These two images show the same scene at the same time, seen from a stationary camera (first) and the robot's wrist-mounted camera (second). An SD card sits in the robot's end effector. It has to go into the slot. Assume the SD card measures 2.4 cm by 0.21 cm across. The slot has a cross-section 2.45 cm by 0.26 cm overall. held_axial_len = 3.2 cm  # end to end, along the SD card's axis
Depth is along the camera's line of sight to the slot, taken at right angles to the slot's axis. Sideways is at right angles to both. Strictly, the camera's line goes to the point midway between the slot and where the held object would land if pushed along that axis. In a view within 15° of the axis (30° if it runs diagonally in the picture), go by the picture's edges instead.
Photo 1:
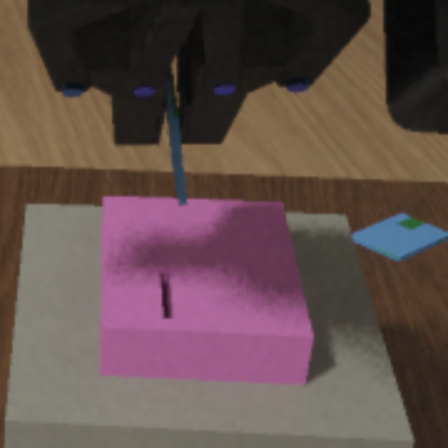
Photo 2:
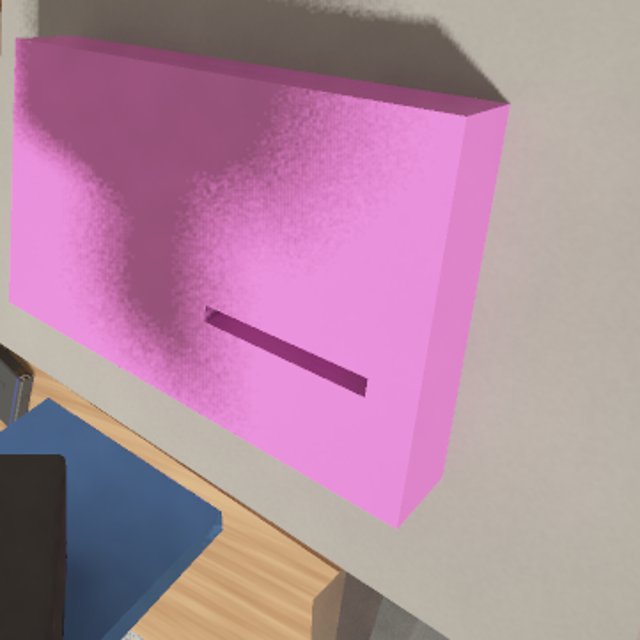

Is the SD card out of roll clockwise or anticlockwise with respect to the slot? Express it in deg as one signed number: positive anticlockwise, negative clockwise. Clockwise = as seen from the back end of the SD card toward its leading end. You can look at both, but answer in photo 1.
2

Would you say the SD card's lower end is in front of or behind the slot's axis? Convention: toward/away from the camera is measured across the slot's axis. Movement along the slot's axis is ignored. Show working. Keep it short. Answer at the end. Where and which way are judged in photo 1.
Photo 1: leading end at (179, 184), slot at (166, 294)
Photo 2: leading end at (127, 455), slot at (278, 347)
Let g be the gap along the axis, d the offset away from photo 1's camera, and s the offset to the right in photo 1
s ≈ 0.3 mm
In photo 1 it looks 26.7 mm out along the axis: 0.88 g + 0.47 d = 26.7
In photo 2 it looks 1.4 mm across the axis (down is positive): -0.79 d - 0.61 s = 1.4
Solving: g = 31.4 mm, d = -2.0 mm
Answer: In front

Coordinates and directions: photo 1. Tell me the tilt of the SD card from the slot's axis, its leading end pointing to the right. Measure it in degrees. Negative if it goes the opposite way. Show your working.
Leading end at (179, 184)
20 mm back along its center line: (171, 107)
If it were straight, that would be at (188, 106)
The difference has a component of 16.6 px to the left
At about 4.3 px/mm, that's 16.6 / 4.3 = 3.9 mm
Its back end leans asin(3.9 / 20) = 11° that way, so its leading end points to the right
Answer: 11

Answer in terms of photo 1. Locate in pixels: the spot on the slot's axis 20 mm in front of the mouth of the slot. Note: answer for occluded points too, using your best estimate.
(174, 223)

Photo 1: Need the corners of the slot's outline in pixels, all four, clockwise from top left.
(160, 272), (170, 272), (173, 318), (163, 318)

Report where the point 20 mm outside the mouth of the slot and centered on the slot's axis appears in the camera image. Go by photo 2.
(182, 404)

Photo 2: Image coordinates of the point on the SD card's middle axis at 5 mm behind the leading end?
(91, 485)

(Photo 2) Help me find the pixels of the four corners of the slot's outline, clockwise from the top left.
(205, 305), (367, 378), (364, 397), (204, 321)

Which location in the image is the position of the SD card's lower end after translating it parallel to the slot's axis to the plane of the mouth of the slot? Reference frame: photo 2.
(292, 352)

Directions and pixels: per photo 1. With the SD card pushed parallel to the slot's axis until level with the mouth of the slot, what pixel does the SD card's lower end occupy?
(167, 298)

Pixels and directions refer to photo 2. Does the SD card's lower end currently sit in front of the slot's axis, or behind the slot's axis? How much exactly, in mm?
In front, 1.5 mm

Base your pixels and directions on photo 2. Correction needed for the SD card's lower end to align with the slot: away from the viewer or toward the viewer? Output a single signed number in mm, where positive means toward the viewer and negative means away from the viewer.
-1.5
